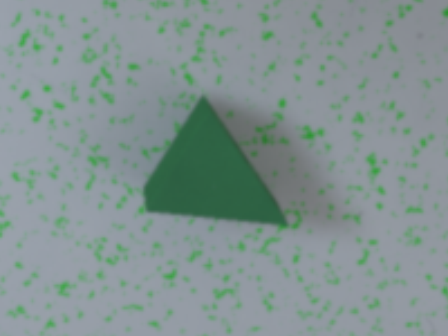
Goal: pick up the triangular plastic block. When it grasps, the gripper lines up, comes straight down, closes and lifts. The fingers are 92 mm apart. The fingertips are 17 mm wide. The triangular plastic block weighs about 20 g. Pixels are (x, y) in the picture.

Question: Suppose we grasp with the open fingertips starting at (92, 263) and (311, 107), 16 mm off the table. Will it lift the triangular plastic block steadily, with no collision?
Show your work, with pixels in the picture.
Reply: Way in: clear.
The fingers overlap it by 9 mm from their tips.
Width at the pads: 36 mm
Once gripped, the pads press on it about 5° from head-on.
Weight: about 20 g
Center of mass: (211, 172), 4 mm horizontally from the middle of where it's gripped
The pads can hold that.
Answer: Yes
